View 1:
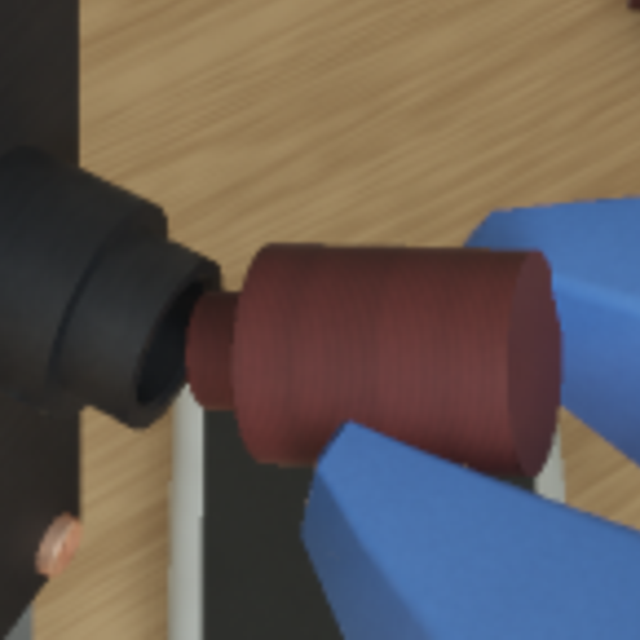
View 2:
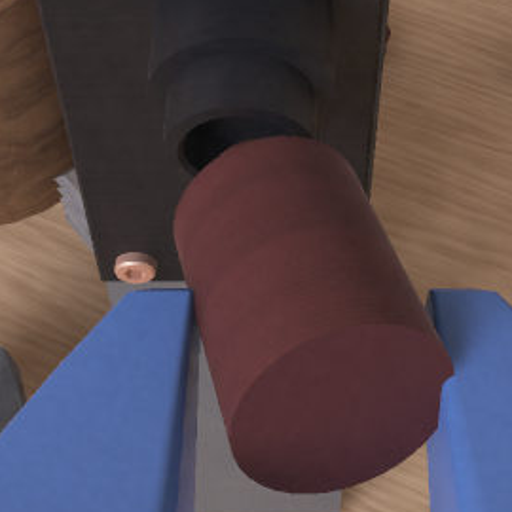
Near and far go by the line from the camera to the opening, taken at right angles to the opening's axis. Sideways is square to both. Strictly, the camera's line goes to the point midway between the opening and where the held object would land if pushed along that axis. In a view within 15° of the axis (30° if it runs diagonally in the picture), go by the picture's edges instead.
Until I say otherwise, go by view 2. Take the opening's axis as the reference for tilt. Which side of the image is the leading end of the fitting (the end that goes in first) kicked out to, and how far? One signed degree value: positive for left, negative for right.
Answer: 15°

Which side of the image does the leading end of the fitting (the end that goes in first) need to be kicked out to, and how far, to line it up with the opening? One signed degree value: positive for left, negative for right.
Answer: -15°

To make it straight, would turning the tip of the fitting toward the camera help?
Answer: Yes

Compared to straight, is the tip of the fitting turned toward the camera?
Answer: No

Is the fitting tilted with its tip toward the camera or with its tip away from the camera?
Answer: It's tilted 17° with its tip away from the camera.

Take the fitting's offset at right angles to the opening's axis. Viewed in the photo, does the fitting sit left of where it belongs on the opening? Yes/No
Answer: No

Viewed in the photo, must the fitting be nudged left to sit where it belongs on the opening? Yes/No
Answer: Yes
